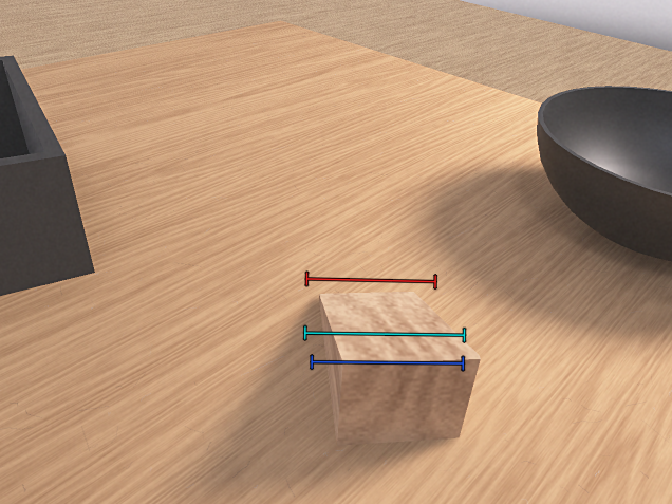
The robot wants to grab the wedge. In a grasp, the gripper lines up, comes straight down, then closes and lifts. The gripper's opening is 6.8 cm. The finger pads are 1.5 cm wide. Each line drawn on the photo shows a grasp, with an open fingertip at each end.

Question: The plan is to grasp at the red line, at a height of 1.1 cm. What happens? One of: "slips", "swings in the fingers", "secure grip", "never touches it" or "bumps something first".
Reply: never touches it
